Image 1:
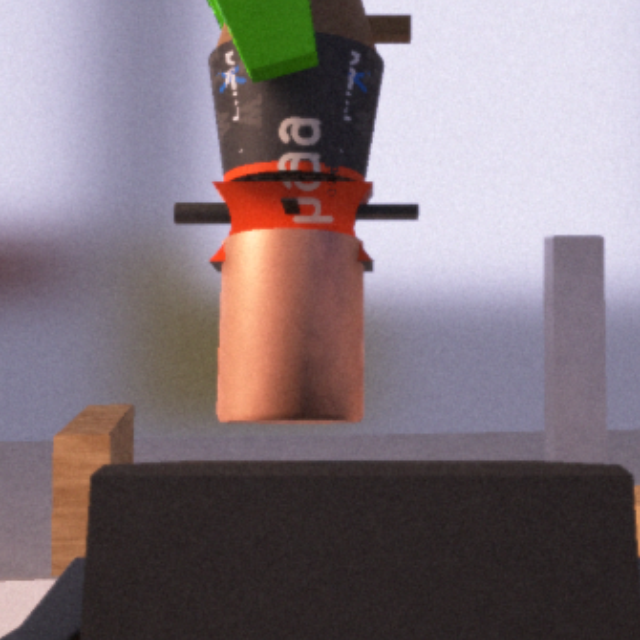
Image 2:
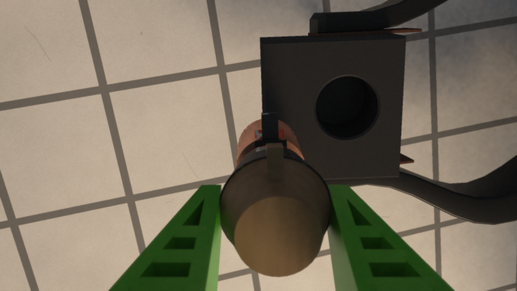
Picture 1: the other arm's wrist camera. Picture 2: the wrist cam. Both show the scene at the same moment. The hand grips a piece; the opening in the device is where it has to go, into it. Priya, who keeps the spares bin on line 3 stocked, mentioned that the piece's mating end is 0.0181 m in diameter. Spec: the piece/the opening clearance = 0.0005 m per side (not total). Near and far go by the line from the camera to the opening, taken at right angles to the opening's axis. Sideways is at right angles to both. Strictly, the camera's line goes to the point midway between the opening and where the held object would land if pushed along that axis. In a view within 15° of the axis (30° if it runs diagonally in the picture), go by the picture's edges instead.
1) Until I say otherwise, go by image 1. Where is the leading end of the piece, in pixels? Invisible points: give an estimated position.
(290, 422)
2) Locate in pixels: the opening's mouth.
(375, 462)
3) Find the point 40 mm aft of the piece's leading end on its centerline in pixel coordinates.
(295, 114)
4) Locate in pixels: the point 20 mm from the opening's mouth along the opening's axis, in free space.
(374, 262)
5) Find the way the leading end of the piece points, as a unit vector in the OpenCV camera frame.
[0.00, 0.97, -0.24]
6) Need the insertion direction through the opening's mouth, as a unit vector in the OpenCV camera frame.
[0.00, 0.97, -0.24]
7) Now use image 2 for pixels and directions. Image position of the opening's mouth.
(347, 107)
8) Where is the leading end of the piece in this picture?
(267, 146)
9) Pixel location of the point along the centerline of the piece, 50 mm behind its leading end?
(276, 216)
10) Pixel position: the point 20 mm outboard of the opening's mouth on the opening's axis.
(361, 123)
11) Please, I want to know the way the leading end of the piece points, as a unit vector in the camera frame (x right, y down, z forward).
[-0.01, -0.28, 0.96]
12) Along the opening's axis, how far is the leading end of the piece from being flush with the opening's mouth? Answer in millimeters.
4.6 mm
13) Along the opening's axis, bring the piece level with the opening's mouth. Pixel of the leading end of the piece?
(267, 142)
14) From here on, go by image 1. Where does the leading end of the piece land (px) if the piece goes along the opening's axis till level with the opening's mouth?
(290, 460)
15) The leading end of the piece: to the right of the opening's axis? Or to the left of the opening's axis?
left
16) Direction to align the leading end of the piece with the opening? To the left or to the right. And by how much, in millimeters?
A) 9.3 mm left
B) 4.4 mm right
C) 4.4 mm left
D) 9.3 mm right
D
